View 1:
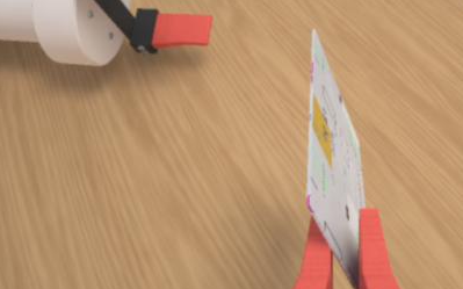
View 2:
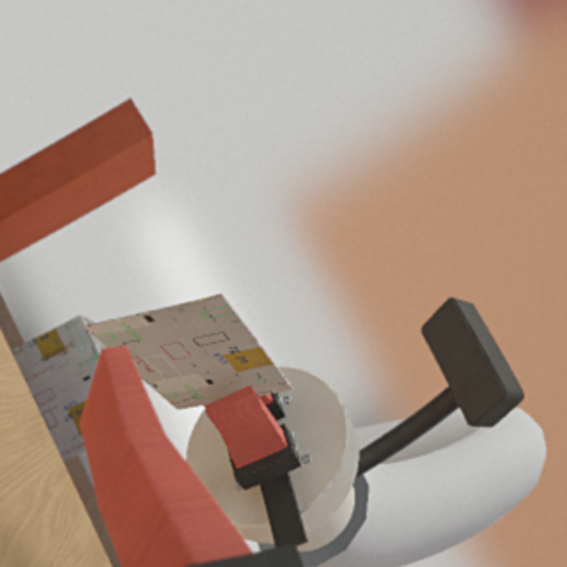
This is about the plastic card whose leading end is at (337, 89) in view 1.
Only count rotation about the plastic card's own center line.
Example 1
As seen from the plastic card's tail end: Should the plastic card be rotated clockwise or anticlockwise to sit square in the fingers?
Clockwise
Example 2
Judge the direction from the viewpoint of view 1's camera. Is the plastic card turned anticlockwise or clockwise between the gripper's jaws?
Anticlockwise
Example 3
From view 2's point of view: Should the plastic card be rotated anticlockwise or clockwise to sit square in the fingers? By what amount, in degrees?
17 degrees anticlockwise
